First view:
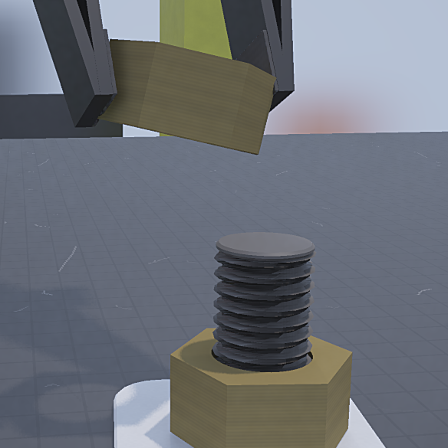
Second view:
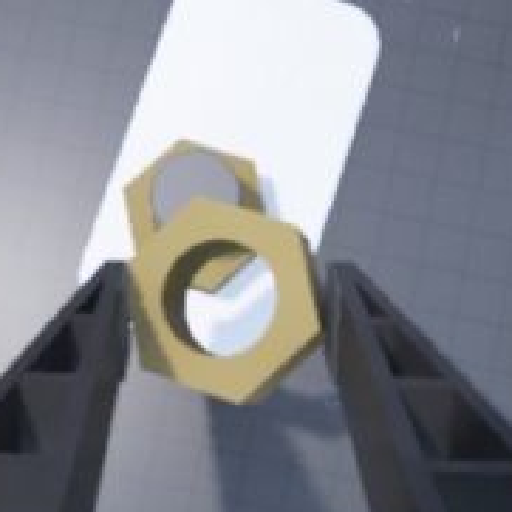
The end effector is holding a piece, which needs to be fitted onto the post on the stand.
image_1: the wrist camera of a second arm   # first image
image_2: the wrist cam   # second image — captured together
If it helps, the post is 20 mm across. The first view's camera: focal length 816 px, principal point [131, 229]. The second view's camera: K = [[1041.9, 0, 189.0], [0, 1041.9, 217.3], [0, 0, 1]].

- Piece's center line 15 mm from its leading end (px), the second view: [220, 298]
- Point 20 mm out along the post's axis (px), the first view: [268, 139]
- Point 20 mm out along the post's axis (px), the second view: [193, 173]

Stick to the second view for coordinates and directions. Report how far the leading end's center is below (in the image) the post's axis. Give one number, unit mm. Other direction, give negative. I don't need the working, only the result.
+25.2

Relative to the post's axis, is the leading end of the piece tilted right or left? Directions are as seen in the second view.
Right

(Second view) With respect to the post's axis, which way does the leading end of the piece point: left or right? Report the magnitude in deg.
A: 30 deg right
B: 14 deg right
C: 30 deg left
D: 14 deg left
B
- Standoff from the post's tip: 18.7 mm
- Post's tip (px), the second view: [195, 193]
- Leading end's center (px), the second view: [238, 305]
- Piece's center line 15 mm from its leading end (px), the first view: [192, 67]
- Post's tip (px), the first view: [265, 241]
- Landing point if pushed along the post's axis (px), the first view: [175, 221]
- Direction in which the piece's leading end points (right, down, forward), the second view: [0.26, 0.17, 0.95]
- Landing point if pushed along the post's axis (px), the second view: [235, 313]
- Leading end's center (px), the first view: [175, 136]
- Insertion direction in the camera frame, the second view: [0.02, 0.17, 0.99]
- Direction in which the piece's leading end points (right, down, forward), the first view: [-0.22, 0.97, 0.12]
